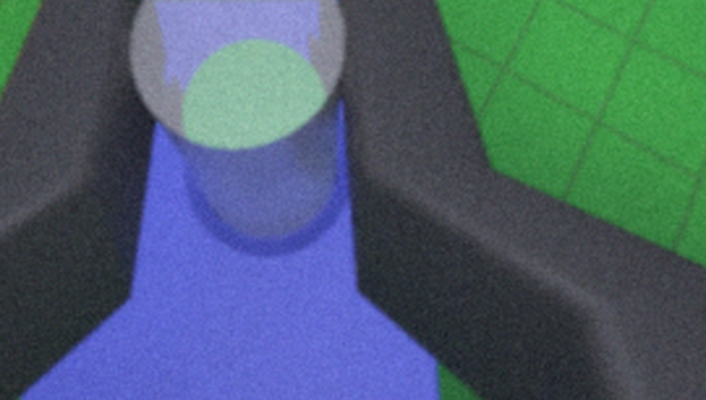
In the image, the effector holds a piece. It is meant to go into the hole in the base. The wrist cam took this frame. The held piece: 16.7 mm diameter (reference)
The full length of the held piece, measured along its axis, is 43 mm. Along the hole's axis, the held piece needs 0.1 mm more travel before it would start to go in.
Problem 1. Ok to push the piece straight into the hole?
Yes. It's lined up and straight, so slide it straight in.
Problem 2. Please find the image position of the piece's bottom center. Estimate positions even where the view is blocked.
(268, 165)
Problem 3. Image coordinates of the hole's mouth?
(268, 163)
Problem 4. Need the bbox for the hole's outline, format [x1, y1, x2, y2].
[199, 95, 337, 238]
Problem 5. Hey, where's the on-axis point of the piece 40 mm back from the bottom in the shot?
(241, 53)
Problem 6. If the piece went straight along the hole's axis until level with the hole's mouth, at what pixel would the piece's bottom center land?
(268, 165)
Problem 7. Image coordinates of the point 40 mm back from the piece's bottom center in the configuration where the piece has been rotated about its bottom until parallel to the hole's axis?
(241, 53)
